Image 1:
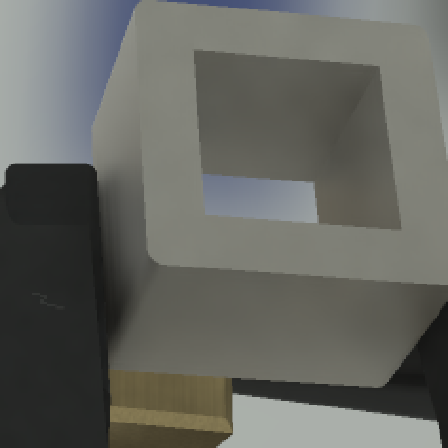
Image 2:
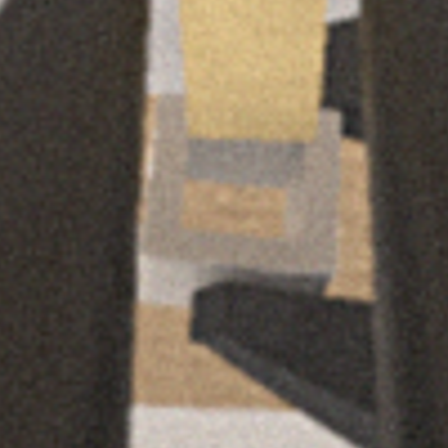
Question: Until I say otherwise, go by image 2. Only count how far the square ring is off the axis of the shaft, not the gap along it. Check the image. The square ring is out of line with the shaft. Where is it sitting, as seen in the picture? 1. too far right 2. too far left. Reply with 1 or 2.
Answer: 2
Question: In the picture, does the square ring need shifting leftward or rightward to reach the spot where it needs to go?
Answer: It needs shifting rightward.
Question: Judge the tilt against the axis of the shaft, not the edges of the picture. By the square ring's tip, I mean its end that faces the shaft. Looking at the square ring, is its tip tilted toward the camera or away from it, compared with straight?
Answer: toward
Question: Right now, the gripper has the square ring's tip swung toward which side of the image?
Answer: Right
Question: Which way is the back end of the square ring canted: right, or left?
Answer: It's canted left.
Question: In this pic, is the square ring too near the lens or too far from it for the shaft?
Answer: Too far
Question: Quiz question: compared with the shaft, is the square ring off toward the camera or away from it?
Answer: Away from it
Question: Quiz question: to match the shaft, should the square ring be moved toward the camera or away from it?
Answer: Toward it
